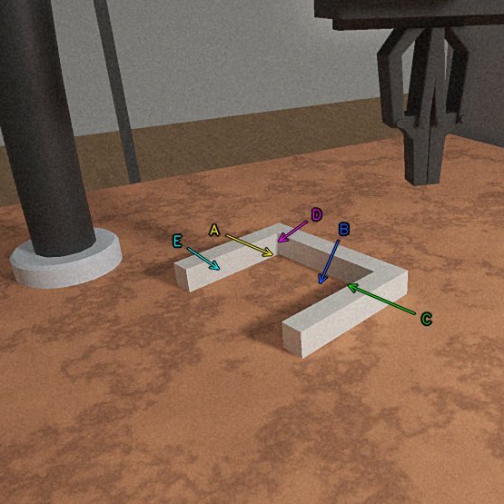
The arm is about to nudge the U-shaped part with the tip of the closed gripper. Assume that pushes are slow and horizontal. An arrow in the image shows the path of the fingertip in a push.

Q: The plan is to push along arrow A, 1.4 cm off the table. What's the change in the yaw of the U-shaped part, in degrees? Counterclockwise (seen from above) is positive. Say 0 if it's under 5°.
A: 0

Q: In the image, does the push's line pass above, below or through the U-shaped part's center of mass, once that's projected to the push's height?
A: Through it

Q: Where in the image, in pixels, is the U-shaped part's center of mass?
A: (303, 271)

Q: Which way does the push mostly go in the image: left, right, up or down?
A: right
